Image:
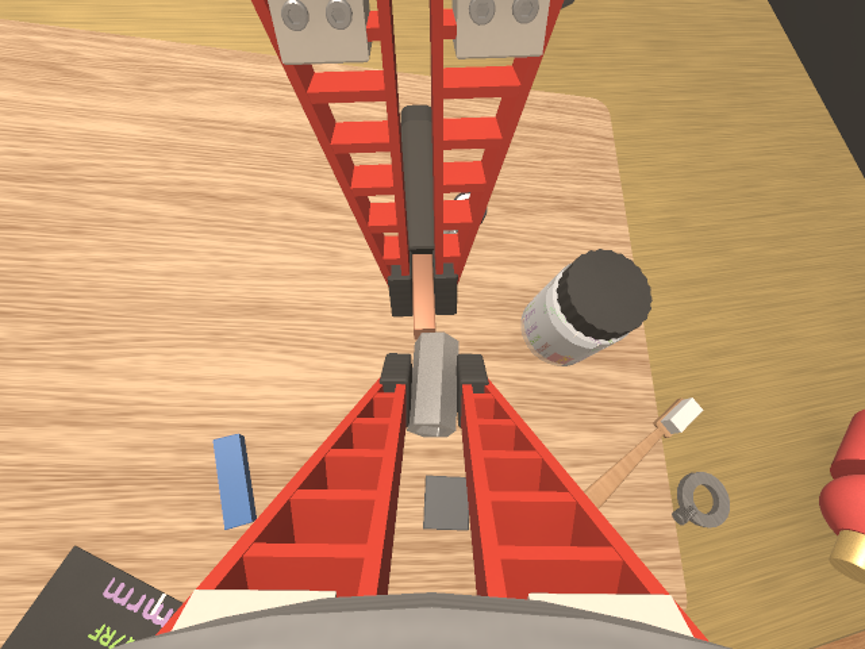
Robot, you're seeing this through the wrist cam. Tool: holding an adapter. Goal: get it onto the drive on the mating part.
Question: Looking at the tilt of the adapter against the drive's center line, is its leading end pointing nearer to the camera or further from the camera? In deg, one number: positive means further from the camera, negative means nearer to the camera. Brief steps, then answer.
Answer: If it were straight, the adapter would be seen about 62° from end-on
It's seen about 62° from end-on
Its tail end leans 62 - 62 = 0°
Final answer: 0

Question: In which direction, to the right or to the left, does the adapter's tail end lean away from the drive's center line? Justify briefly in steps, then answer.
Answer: Leading end at (436, 341)
20 mm back along its center line: (432, 407)
If it were straight, that would be at (439, 407)
The difference has a component of 7.3 px to the left
At about 3.76 px/mm, that's 7.3 / 3.76 = 1.9 mm
Its tail end leans asin(1.9 / 20) = 5° that way, so its leading end points to the right
Final answer: left

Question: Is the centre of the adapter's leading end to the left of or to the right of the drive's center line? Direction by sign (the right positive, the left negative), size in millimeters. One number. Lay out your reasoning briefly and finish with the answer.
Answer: Leading end at (436, 341), drive at (424, 334)
Gap along the axis ≈ 2.2 mm
Pushed straight on, it lands at (436, 334)
Its miss has a component of 11.5 px to the right
Scale that way ≈ 3.46 px/mm
Offset = 11.5 / 3.46 = 3.3 mm
Final answer: 3.3

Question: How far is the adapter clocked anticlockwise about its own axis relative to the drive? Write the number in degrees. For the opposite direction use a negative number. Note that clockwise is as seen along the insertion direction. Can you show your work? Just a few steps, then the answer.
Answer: Across its leading end, its midline runs from (418, 337) to (454, 345)
Matched to the drive, that would run from (417, 340) to (456, 342)
So it's rolled about 18° clockwise
Final answer: -18

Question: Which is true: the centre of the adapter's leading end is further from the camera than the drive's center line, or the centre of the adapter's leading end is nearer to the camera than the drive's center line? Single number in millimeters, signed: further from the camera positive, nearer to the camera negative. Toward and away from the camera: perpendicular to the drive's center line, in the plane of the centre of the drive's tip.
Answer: 0.6

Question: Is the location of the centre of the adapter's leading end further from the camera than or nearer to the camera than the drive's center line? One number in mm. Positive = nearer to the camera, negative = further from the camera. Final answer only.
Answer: -0.6

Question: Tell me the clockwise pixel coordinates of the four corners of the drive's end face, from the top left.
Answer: (413, 329), (435, 328), (435, 339), (414, 339)

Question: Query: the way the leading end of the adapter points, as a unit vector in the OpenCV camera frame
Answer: [0.06, -0.86, 0.50]

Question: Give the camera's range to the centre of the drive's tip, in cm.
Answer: 13.2 cm

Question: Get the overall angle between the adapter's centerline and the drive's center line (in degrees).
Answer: 6
